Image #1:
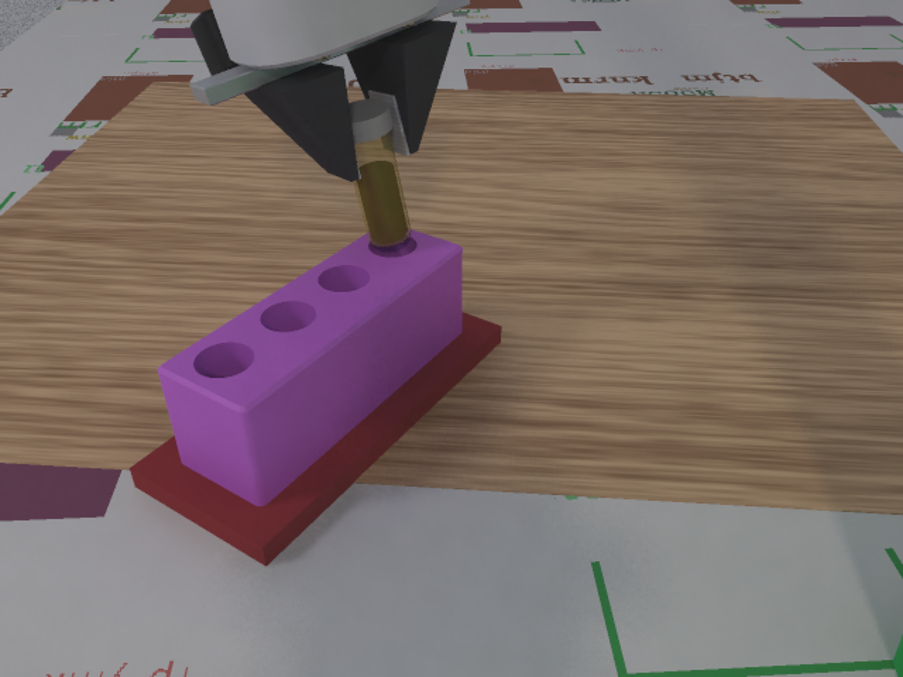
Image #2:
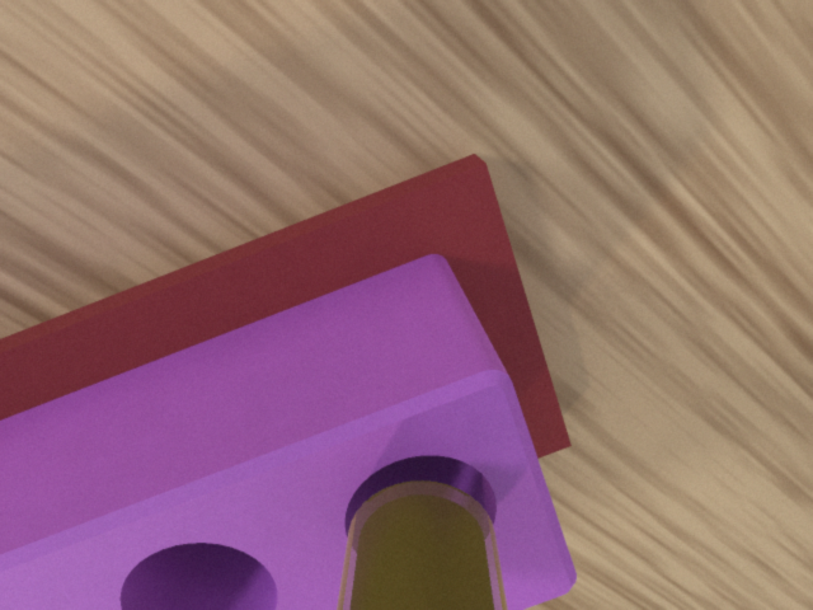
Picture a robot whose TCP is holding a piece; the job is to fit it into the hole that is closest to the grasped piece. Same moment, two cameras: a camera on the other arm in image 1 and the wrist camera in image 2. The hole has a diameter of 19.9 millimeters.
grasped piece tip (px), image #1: (390, 236)
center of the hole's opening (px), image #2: (421, 517)
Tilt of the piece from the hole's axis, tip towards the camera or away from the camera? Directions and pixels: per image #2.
away
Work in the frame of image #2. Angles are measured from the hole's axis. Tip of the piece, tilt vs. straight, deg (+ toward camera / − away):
-5.3°
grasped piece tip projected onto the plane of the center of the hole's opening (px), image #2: (417, 514)
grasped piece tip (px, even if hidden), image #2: (421, 537)
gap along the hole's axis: 4 mm
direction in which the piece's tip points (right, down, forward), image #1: [0.16, 0.79, 0.59]
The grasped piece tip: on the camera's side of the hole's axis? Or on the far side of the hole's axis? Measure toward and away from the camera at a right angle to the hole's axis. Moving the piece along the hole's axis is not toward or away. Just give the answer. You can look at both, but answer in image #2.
camera's side
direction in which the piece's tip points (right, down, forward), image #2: [0.02, -0.35, 0.94]
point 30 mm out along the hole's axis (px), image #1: (389, 177)
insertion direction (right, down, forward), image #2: [-0.13, -0.41, 0.90]
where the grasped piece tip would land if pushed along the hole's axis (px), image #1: (390, 245)
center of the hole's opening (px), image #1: (392, 245)
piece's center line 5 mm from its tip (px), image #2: (421, 566)
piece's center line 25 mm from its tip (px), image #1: (377, 181)
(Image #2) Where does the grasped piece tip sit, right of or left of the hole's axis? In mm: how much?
1 mm left
